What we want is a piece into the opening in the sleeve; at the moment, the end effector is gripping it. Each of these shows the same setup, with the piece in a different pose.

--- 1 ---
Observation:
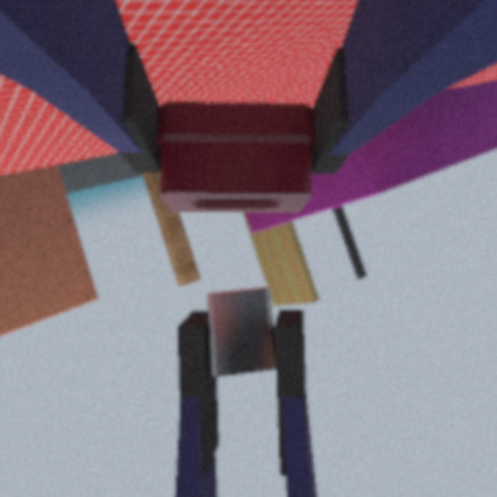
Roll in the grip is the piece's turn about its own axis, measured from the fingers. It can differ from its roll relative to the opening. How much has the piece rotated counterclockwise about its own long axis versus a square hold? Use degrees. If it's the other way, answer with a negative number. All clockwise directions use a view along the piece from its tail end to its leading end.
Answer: -8

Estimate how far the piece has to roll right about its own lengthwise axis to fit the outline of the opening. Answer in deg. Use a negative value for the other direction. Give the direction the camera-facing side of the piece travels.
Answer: 1

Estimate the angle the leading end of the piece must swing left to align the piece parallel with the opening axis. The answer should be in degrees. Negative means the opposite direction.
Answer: -5

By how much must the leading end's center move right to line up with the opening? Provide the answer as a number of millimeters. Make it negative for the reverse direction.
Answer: -0.7
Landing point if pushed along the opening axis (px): (239, 215)

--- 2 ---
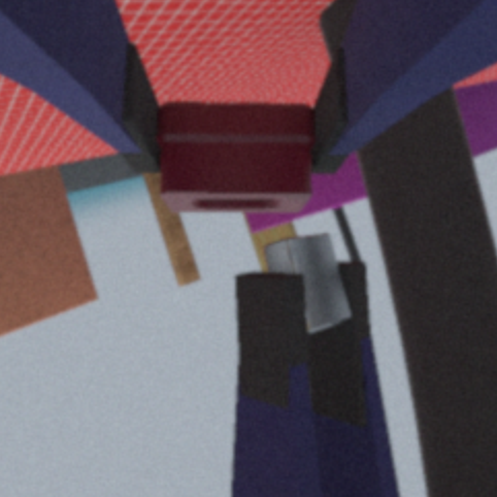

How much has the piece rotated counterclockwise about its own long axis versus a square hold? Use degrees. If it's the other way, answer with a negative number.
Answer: 0

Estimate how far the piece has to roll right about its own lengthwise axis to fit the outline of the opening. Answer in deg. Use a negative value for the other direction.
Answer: -41

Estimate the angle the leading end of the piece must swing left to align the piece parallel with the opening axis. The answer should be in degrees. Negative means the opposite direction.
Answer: -12

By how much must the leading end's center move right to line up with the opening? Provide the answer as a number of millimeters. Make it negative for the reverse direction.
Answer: -16.2
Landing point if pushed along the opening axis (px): (296, 201)
